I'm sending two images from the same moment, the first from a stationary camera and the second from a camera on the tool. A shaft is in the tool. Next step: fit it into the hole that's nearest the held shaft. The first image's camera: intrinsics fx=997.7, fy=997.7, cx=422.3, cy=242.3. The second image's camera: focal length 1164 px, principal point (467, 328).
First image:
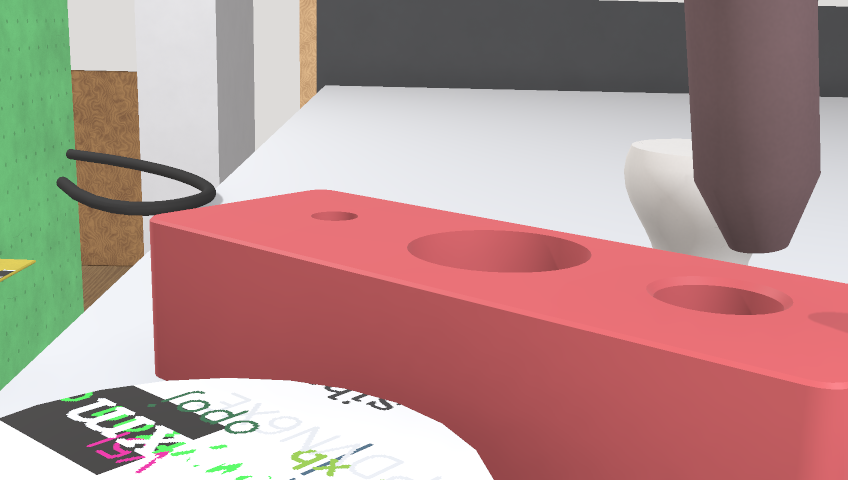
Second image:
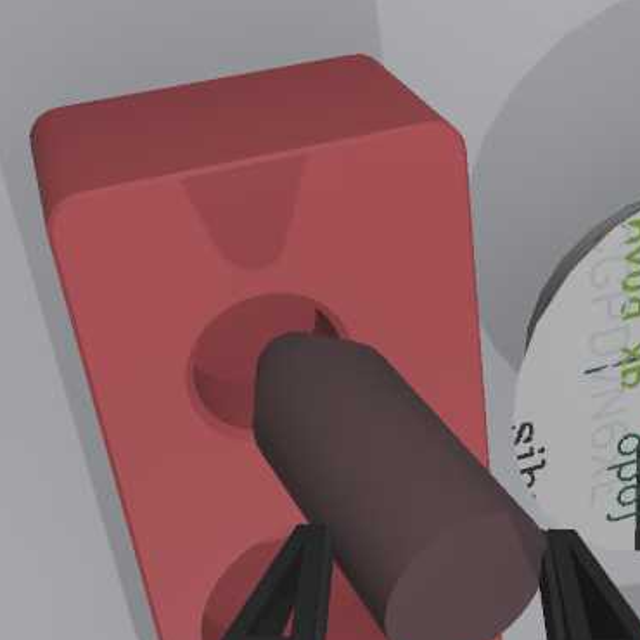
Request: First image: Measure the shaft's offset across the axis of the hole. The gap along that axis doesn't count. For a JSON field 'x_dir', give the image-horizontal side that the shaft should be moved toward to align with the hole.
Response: left

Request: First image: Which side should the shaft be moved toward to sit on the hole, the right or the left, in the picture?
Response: left

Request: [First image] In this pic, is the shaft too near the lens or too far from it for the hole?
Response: Too near

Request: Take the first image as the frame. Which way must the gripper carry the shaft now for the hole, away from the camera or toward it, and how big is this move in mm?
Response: Away from the camera, 4 mm.

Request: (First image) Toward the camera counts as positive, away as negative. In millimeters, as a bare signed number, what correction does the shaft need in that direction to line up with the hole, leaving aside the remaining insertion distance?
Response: -4

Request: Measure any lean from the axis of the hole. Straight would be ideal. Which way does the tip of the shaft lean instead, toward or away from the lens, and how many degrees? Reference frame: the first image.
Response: Away from the lens, 6°

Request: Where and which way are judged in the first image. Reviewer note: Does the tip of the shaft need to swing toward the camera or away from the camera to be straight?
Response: The tip needs to swing 6° toward the camera.

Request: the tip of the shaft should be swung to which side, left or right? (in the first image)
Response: left

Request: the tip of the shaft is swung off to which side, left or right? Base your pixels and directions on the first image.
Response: right
